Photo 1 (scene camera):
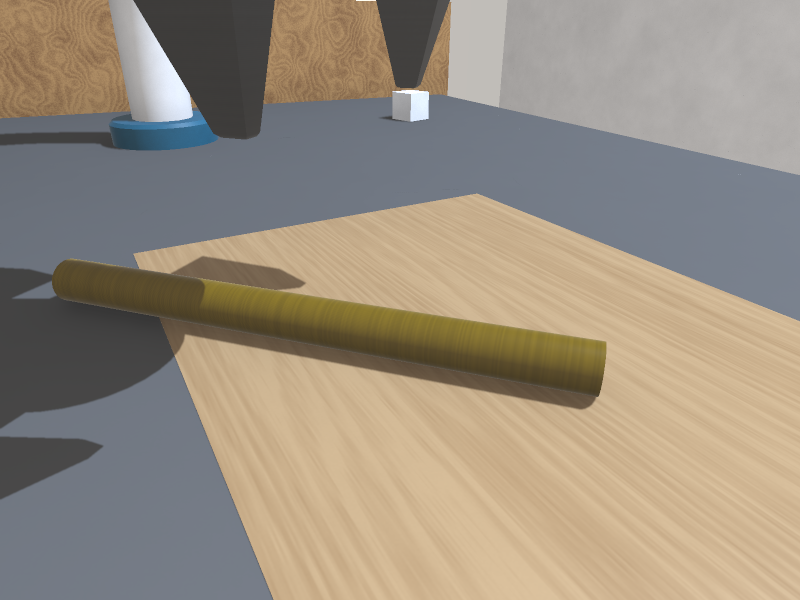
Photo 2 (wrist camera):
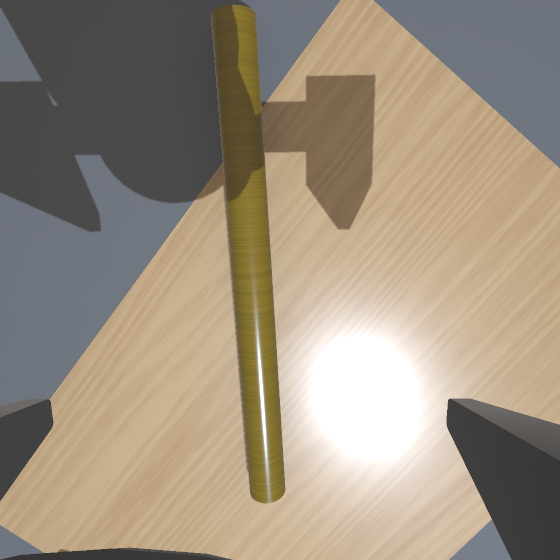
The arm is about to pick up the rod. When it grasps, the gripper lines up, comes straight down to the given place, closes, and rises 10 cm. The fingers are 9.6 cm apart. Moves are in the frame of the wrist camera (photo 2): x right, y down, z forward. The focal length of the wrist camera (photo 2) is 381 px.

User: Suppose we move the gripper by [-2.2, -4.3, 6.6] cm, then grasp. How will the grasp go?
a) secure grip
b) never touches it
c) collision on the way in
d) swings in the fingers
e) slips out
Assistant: a

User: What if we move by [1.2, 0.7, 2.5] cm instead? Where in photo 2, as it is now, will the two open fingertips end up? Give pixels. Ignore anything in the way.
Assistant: [138, 405] and [448, 405]

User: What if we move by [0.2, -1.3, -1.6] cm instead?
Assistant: [13, 377] and [494, 376]

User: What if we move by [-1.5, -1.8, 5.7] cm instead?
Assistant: [101, 316] and [344, 315]

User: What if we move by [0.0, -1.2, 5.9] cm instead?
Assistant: [140, 330] and [381, 328]

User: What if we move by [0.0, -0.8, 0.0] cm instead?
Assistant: [52, 377] and [447, 376]

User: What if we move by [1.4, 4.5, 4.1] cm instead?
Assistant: [160, 497] and [434, 498]

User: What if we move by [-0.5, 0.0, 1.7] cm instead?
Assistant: [68, 391] and [401, 390]
